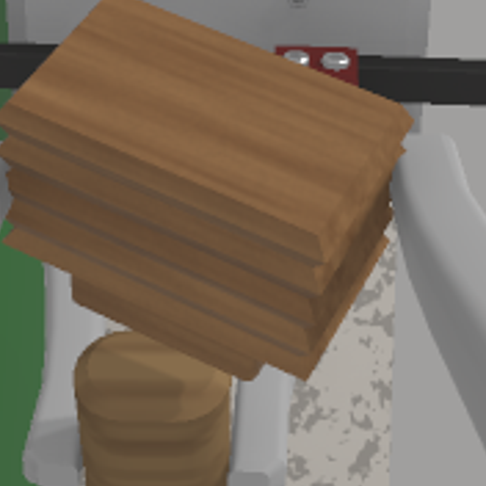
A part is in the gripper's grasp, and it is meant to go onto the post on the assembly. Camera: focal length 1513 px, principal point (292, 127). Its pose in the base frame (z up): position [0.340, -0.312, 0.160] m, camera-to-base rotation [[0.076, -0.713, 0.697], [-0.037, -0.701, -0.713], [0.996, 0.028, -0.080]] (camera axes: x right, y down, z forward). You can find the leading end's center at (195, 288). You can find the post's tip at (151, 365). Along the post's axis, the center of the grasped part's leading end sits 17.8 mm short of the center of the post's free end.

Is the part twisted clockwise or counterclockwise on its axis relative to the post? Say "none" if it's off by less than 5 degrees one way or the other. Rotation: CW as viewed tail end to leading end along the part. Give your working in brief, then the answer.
Across its leading end, its midline runs from (106, 249) to (286, 329)
Matched to the post, that would run from (92, 284) to (297, 293)
So it's rolled about 26° clockwise
So: Clockwise
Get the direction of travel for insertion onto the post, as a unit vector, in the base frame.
[0.00, -1.00, -0.07]
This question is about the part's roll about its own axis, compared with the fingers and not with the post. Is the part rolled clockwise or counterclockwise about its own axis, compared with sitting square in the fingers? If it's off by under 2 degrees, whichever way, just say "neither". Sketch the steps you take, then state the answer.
Across its leading end, its midline runs from (106, 249) to (286, 329)
Square in the fingers, that would run from (92, 284) to (297, 293)
So it's rolled about 26° clockwise
So: Clockwise
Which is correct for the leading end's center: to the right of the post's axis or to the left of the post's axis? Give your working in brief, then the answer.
Leading end at (195, 288), post at (151, 365)
Gap along the axis ≈ 17.8 mm
Pushed straight on, it lands at (197, 373)
Its miss has a component of 45.0 px right
Scale that way ≈ 7.72 px/mm
Offset = 45.0 / 7.72 = 5.8 mm
So: Right
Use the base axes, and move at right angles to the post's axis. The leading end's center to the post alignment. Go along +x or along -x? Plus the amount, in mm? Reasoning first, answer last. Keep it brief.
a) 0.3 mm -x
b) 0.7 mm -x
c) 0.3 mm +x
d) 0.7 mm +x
Move right ≈ -5.8 mm, along [0.16, -0.07, 0.98]
Move to the far side ≈ 1.6 mm, along [0.99, 0.01, -0.16]
x: -5.8 × 0.16 + 1.6 × 0.99 = 0.7 mm
So: d
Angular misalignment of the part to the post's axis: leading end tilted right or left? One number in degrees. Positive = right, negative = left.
-3
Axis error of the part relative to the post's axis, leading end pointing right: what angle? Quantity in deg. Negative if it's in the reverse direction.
-3
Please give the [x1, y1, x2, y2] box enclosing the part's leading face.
[66, 200, 319, 386]
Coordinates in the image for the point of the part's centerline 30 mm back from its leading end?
(206, 115)
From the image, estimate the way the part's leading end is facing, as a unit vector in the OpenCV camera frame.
[-0.09, 0.70, 0.71]
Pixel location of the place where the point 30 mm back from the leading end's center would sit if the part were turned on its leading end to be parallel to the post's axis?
(191, 115)
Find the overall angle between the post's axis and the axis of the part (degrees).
3 degrees
